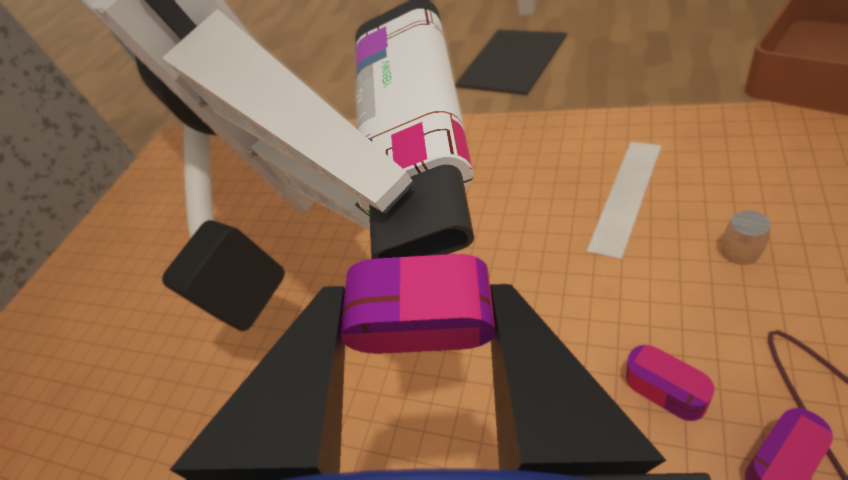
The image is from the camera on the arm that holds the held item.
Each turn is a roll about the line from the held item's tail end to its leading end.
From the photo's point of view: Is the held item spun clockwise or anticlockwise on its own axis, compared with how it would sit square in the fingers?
Anticlockwise

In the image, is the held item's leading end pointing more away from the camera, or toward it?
Away
